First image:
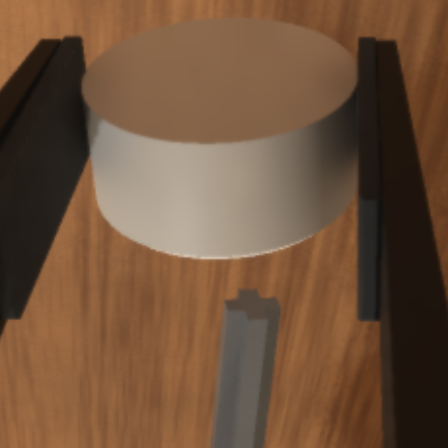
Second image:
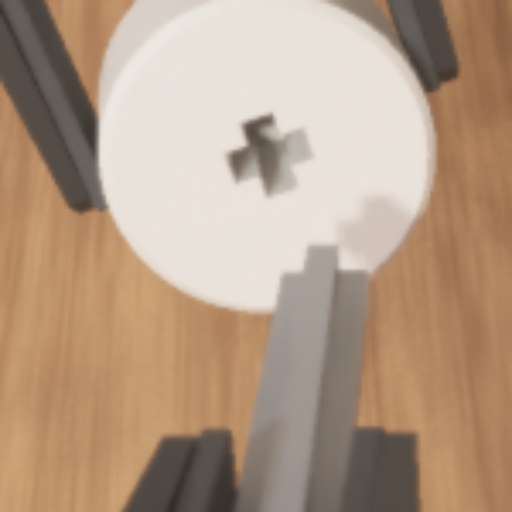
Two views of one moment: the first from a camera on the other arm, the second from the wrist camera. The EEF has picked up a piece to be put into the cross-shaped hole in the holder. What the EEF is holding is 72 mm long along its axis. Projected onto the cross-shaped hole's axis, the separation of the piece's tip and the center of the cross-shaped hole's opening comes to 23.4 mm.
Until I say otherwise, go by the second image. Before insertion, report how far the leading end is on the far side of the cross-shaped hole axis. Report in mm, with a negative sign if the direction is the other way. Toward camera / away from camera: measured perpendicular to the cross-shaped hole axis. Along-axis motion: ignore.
4.4
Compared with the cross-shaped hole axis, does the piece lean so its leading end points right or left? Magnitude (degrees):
Right, 8.0 deg
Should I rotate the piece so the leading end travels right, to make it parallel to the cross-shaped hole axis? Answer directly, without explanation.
No
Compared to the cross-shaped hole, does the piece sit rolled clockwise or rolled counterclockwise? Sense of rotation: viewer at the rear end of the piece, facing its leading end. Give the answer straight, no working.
Clockwise
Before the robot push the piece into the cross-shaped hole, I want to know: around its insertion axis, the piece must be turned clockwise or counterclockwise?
Counterclockwise
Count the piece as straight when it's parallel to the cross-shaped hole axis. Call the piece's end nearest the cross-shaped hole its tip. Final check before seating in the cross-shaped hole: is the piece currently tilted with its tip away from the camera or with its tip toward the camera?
It is tilted with its tip 5.1° away from the camera.
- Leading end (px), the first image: (252, 304)
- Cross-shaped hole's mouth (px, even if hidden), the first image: (229, 188)
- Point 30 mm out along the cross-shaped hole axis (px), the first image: (239, 359)
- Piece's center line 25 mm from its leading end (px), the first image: (237, 437)
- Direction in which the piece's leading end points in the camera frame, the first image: [0.13, -0.91, -0.40]
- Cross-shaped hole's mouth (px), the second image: (270, 156)
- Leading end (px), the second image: (325, 284)
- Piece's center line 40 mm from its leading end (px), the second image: (298, 475)
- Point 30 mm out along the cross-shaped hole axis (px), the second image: (297, 276)
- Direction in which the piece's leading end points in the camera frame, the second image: [-0.05, -0.49, 0.87]
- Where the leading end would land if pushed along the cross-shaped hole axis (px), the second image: (302, 191)
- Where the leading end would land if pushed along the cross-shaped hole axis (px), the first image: (245, 170)
